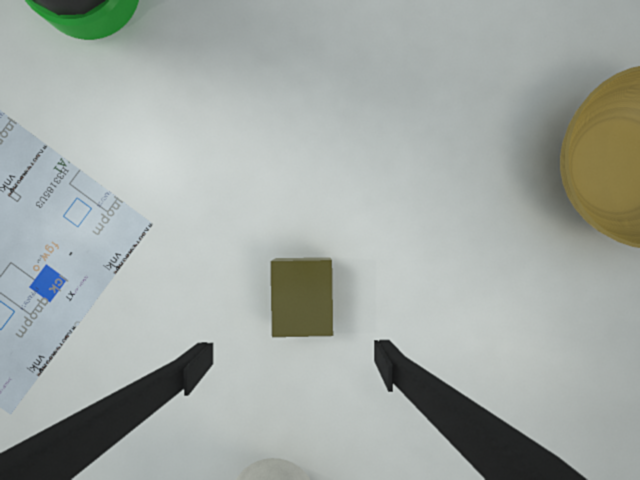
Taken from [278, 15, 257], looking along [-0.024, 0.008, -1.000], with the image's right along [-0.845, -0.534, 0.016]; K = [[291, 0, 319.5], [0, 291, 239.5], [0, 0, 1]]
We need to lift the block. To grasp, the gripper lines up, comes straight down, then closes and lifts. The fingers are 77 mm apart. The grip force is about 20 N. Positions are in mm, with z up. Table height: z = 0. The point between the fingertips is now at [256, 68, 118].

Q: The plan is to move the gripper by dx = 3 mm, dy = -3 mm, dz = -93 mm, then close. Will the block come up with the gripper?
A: Yes
